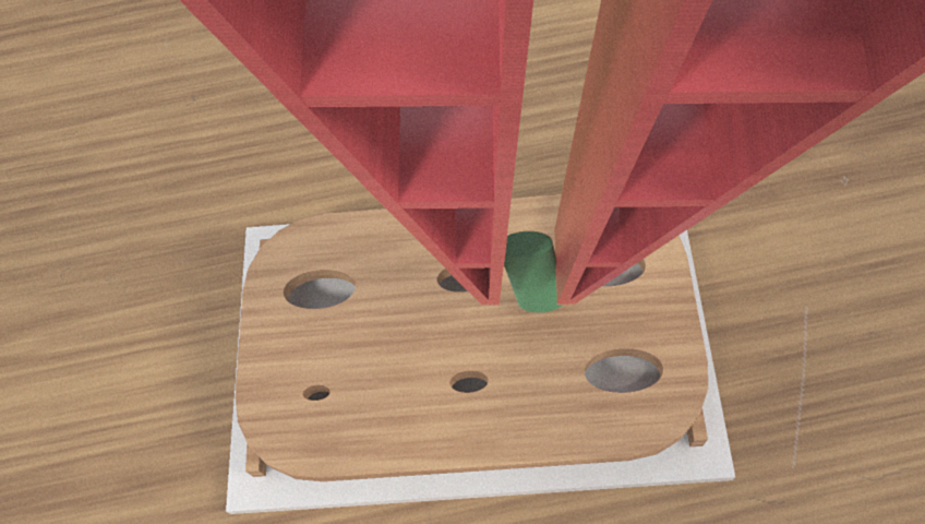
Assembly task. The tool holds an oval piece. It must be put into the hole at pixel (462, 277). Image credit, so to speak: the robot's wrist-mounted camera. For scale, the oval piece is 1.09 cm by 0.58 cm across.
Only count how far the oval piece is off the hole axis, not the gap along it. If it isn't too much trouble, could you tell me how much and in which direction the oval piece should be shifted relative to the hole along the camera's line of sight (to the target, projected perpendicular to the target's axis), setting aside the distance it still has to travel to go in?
8.2 mm away from the camera
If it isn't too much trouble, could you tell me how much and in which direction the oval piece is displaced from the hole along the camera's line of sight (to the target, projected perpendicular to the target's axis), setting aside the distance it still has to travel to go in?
8.2 mm toward the camera
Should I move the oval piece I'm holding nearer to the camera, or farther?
I should move it farther.
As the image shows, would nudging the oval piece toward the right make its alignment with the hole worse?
Yes
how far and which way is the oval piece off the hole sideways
17.9 mm right
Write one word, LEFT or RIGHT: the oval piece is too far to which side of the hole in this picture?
RIGHT
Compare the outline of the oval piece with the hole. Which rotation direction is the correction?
Counterclockwise
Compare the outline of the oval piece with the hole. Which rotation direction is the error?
Clockwise
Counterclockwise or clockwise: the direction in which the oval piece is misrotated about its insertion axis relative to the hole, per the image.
clockwise
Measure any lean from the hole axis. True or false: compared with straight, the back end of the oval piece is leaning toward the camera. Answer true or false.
true
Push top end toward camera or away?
away
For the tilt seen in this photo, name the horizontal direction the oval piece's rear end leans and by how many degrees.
Left, 7°
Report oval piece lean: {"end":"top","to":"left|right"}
{"end":"top","to":"left"}
